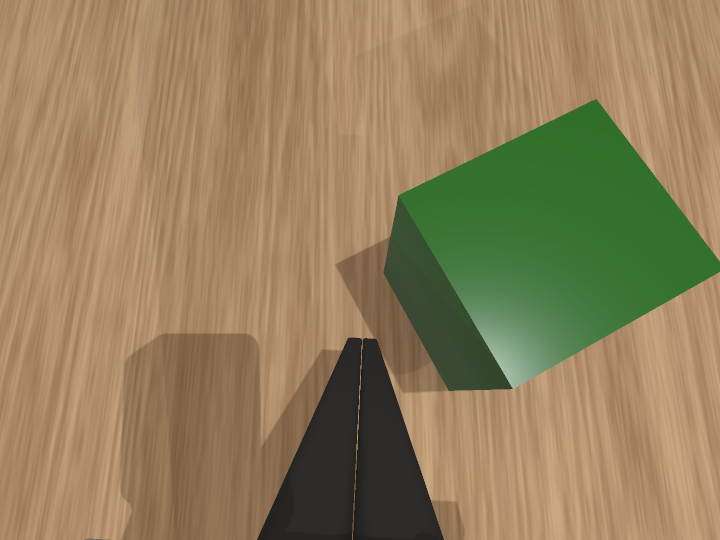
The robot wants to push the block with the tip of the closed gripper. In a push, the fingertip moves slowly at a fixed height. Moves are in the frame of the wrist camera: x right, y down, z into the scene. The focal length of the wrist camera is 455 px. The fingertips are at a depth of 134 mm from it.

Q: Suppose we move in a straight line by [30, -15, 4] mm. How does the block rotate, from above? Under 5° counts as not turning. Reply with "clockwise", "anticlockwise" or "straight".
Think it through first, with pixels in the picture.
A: The push goes from [361, 348] to [459, 297].
In the picture, it goes mostly right.
The center of mass is at [509, 271].
The push's line passes through the center of mass.
Pushing right, through the center of mass, slides it with almost no turn.
Answer: straight

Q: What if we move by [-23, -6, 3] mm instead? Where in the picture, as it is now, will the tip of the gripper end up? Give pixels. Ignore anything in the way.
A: [284, 325]
